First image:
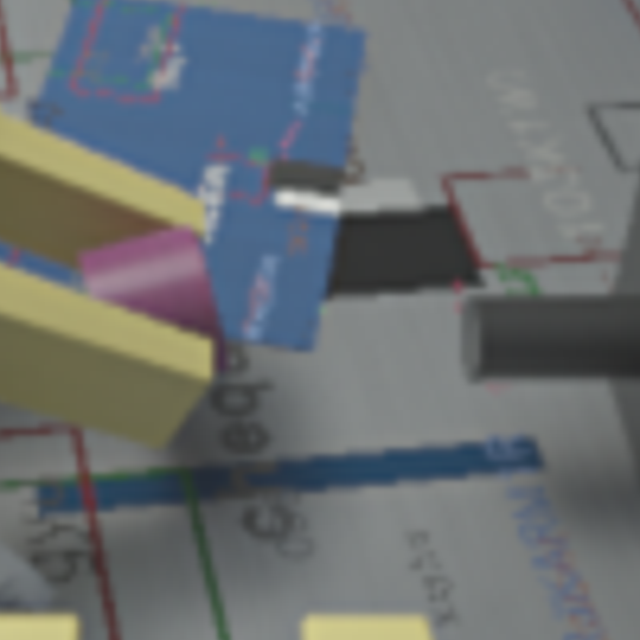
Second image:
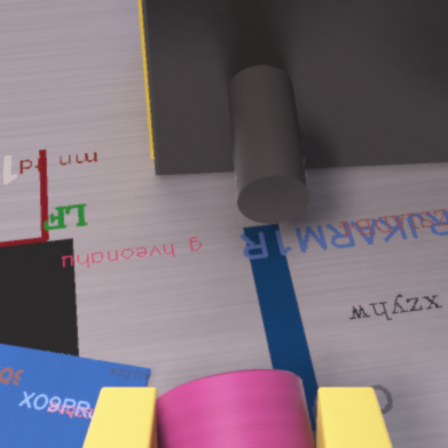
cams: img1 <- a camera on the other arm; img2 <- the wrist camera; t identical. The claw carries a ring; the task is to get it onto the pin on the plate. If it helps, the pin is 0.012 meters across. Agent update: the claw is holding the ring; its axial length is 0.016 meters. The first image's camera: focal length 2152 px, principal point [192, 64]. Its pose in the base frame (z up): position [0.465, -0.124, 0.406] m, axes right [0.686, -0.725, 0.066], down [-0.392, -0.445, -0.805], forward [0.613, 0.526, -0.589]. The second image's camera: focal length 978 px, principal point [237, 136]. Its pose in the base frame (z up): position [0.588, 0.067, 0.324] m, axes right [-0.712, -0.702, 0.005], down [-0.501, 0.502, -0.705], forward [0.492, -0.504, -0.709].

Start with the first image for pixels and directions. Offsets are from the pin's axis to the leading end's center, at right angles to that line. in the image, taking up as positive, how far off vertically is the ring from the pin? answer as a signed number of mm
+6.3 mm

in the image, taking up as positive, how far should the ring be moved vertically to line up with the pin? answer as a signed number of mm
-6.3 mm

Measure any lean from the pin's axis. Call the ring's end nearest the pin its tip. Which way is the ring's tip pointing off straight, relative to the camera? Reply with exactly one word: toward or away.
toward

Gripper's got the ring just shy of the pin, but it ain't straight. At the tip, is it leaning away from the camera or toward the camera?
Toward

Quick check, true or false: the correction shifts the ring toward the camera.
True

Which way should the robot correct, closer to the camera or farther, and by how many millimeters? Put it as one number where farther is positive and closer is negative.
-7.2 mm
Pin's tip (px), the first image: [469, 338]
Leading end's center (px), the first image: [212, 295]
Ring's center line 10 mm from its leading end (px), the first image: [143, 314]
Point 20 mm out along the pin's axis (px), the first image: [325, 340]
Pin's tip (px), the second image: [273, 200]
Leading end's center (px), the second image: [227, 393]
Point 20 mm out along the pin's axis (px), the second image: [285, 301]
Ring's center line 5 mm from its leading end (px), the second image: [233, 429]
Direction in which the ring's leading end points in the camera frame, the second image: [-0.17, -0.85, 0.49]
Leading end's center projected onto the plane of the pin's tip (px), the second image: [215, 204]
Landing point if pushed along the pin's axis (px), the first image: [456, 293]

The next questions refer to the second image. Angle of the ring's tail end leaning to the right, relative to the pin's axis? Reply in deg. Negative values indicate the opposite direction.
5
